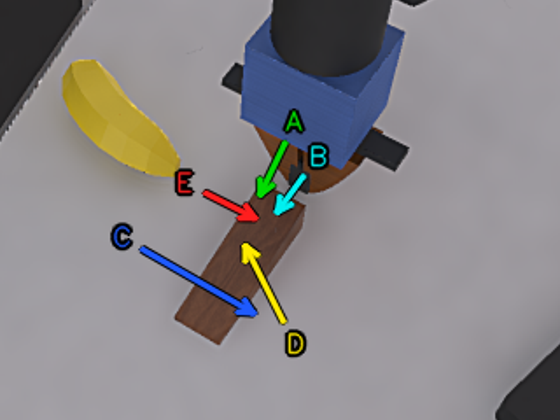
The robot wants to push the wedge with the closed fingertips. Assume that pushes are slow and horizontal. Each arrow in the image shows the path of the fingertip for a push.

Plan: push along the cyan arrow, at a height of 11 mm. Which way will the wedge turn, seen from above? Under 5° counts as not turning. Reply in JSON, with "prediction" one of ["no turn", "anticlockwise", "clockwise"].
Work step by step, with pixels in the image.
The push goes from (303, 176) to (277, 211).
In the image, it goes mostly down.
The center of mass is at (251, 250).
The push's line passes through the center of mass.
Pushing down, through the center of mass, slides it with almost no turn.
Answer: {"prediction": "no turn"}
